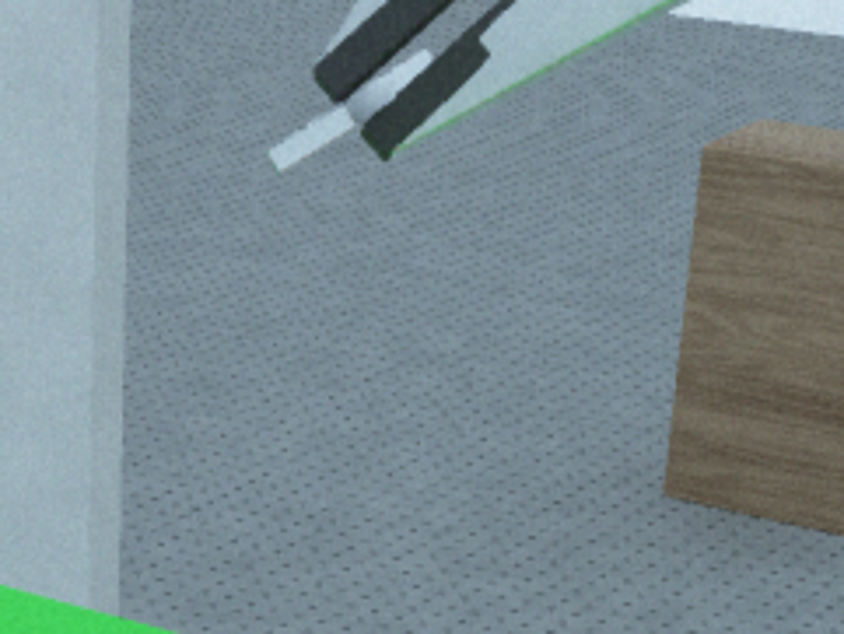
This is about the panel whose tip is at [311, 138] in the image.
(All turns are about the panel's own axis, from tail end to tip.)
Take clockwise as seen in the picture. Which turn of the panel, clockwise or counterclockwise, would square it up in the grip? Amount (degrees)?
counterclockwise, 11.9°
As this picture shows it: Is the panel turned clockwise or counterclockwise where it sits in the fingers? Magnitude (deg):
clockwise, 11.9°
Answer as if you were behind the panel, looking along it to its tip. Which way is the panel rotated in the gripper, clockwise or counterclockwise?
counterclockwise
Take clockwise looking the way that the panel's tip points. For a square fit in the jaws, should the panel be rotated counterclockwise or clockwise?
clockwise
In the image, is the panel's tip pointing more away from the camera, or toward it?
toward
